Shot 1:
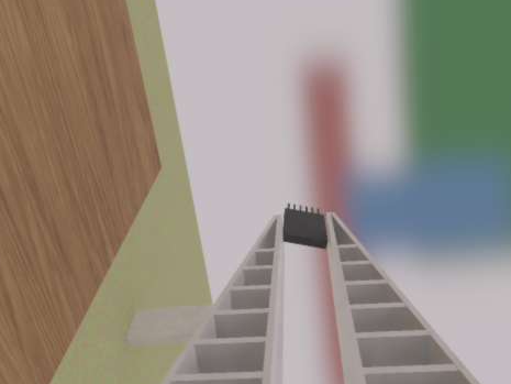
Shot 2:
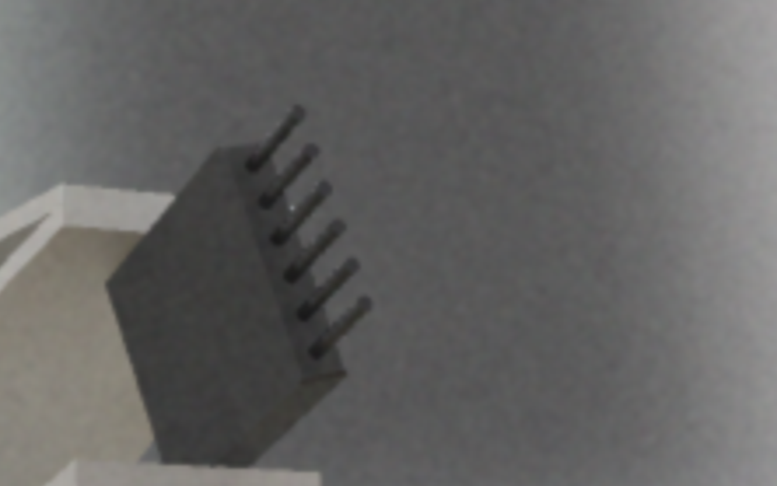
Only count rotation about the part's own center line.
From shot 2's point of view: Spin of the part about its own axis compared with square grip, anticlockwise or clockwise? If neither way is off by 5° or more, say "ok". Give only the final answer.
Anticlockwise
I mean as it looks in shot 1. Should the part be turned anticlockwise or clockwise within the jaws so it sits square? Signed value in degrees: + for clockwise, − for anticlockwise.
-15
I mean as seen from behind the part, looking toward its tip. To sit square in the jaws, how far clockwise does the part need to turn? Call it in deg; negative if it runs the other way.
-15
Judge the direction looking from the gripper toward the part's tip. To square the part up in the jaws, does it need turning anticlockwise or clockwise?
Anticlockwise
